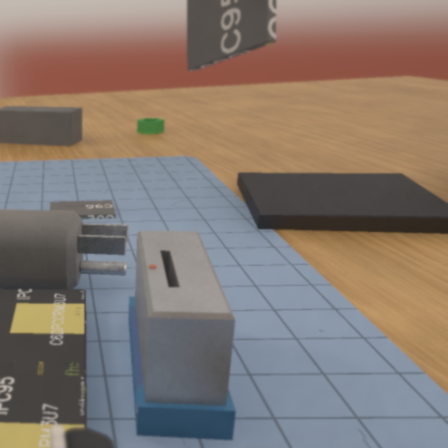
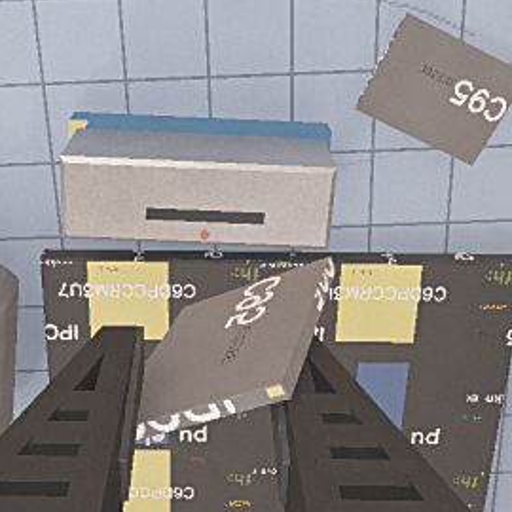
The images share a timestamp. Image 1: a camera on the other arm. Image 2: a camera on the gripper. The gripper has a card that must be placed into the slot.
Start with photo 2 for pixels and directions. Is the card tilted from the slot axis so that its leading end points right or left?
right

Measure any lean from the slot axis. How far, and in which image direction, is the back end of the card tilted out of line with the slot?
17° to the left
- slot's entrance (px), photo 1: (169, 267)
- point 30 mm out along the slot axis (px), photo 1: (176, 148)
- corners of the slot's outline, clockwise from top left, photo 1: (160, 250), (170, 250), (179, 287), (168, 287)

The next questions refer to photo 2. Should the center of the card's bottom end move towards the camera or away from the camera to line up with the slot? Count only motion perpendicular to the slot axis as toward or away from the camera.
away

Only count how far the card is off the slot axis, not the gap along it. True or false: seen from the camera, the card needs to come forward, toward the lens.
False
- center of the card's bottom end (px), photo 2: (257, 288)
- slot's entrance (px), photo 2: (205, 216)
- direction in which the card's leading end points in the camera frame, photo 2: [0.29, -0.37, 0.88]

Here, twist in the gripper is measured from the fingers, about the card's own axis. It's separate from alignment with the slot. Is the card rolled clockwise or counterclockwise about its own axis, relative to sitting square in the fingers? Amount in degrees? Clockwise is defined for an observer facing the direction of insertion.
29° counterclockwise
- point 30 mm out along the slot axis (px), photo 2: (204, 279)
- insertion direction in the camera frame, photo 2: [0.00, -0.37, 0.93]
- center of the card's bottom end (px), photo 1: (227, 57)
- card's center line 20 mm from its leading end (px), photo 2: (218, 361)

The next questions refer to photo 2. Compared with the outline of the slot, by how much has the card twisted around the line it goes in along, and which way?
Anticlockwise, 30°.

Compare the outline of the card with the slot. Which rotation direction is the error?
Counterclockwise
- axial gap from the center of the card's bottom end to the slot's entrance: 50 mm

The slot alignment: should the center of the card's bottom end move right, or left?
left

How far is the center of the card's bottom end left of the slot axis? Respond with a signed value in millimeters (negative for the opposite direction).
-8
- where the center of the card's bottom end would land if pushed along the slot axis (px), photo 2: (244, 178)
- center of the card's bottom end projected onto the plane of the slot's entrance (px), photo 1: (209, 279)
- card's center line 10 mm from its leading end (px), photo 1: (227, 7)

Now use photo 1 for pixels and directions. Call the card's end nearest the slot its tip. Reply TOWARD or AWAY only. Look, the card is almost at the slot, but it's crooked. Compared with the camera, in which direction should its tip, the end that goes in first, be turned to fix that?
AWAY

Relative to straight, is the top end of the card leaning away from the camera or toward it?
It leans 16 degrees away from the camera.
